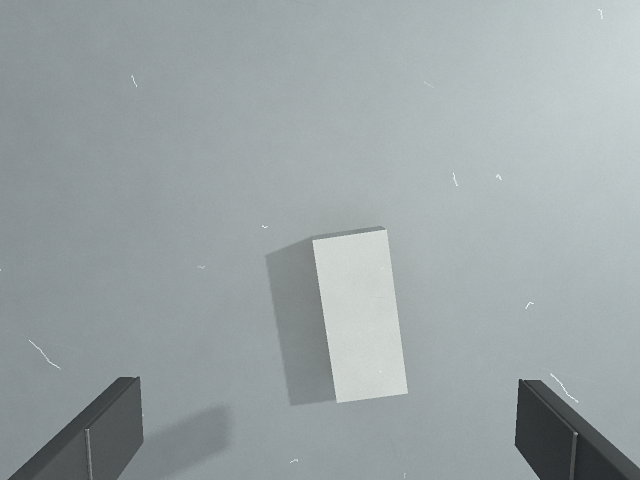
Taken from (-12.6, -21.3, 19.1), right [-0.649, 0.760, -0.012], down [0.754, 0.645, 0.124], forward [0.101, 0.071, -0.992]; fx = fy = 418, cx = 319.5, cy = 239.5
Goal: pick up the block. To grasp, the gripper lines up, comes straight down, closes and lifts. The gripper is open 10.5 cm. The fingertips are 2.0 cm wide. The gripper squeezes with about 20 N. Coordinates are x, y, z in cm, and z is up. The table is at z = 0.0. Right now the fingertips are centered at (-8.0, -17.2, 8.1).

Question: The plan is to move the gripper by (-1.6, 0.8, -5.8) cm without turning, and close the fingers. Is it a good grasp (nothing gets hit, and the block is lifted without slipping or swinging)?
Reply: No.

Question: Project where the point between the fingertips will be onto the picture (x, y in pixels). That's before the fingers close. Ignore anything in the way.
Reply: (367, 321)

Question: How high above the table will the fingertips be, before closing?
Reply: 2.3 cm

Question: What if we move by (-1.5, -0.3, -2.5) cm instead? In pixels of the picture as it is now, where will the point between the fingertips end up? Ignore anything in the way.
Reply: (350, 335)

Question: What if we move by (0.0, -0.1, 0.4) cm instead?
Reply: (325, 415)

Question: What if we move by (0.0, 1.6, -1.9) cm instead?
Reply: (365, 411)

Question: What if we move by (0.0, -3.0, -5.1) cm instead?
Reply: (269, 295)

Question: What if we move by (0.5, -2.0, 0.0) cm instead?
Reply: (259, 379)

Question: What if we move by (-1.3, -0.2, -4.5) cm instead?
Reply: (345, 320)

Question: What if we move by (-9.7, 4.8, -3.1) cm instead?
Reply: (622, 247)

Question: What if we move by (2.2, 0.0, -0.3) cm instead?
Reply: (279, 458)
